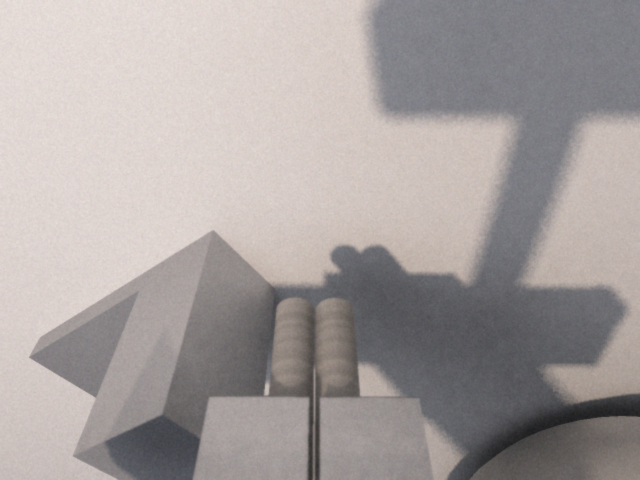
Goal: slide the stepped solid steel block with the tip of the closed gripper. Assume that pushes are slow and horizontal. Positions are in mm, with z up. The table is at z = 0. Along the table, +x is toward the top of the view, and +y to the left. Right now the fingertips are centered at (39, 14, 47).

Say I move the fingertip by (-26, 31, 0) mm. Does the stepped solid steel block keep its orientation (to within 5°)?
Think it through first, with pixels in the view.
The push goes from (315, 310) to (207, 374).
In the view, it goes mostly left.
The center of mass is at (174, 351). Projected to the push's height, it's at (159, 401).
The push's line passes through the center of mass.
Pushing left, through the center of mass, slides it with almost no turn.
Answer: Yes
